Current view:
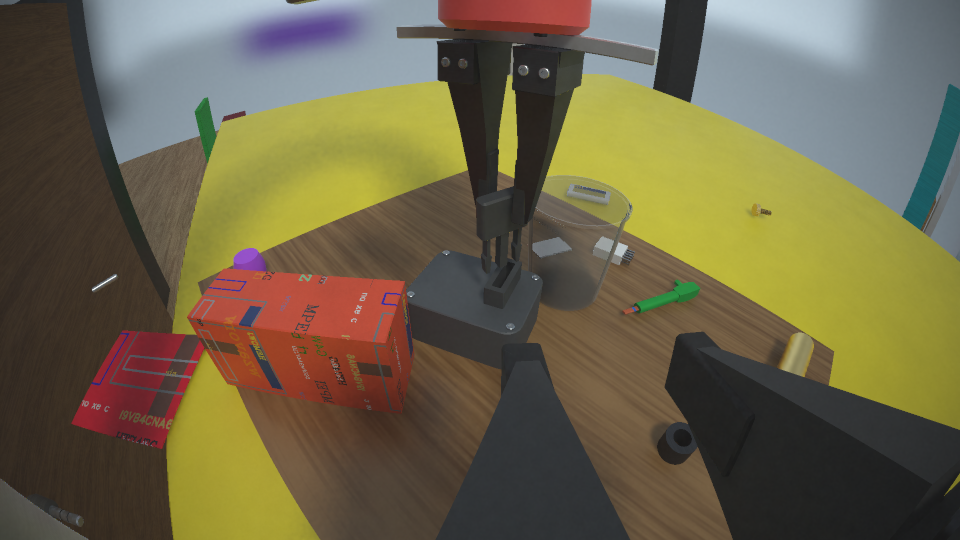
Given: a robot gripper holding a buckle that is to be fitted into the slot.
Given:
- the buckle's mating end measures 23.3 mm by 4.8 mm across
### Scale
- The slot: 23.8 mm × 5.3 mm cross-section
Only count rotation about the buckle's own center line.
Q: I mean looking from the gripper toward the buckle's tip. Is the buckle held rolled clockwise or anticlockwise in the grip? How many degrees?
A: Clockwise, 29.7°
